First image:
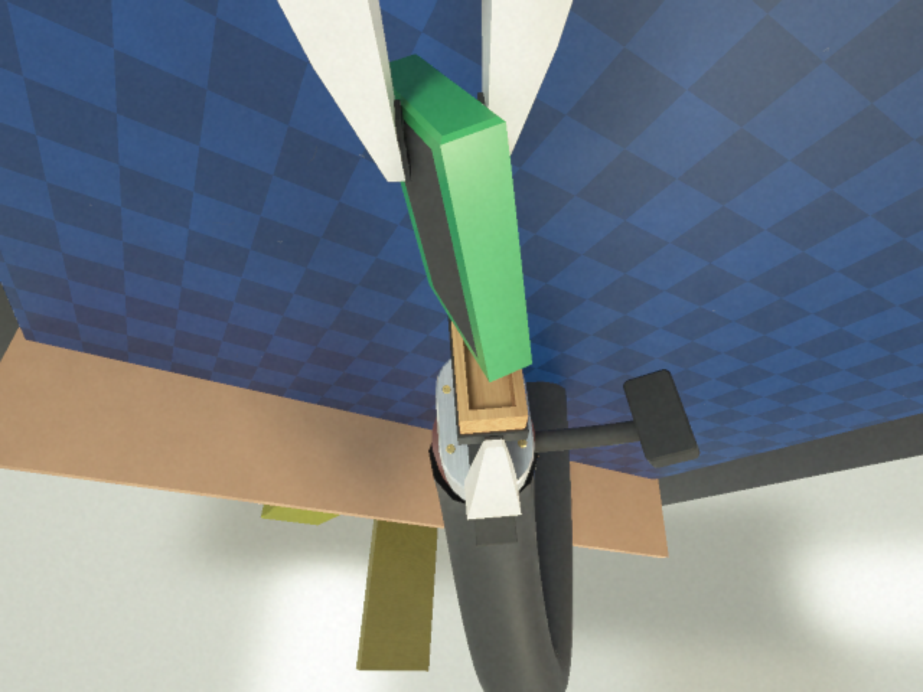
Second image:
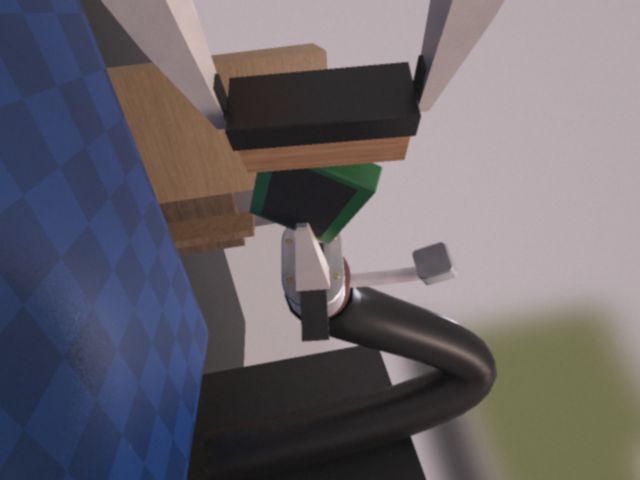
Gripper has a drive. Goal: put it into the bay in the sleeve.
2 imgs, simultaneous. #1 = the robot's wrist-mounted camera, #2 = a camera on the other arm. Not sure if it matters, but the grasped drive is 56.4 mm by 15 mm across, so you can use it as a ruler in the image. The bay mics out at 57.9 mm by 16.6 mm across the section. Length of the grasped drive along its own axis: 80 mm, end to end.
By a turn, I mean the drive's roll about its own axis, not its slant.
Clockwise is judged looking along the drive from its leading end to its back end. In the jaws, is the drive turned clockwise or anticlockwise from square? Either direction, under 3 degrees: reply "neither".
clockwise
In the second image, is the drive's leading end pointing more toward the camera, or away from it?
toward
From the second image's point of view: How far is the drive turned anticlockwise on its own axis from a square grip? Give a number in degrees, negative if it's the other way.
-19
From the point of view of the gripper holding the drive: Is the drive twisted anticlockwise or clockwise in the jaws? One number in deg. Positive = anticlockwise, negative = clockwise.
+19
